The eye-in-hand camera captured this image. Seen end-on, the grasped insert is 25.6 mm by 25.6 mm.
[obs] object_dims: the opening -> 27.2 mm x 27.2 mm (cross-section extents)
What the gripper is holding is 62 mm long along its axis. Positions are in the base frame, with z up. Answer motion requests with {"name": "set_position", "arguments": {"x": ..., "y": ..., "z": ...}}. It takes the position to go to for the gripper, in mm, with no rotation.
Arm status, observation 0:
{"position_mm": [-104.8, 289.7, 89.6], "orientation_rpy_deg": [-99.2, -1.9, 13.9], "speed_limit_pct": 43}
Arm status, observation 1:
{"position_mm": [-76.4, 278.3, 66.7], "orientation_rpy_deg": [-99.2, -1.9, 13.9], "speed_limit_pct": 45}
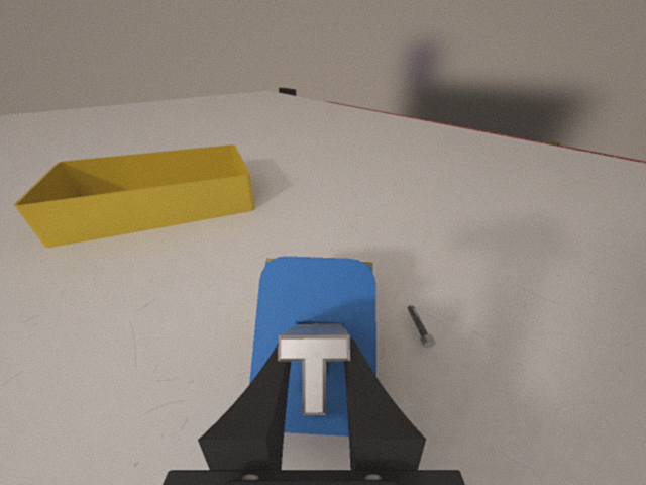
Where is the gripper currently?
[-76.4, 278.3, 66.7]
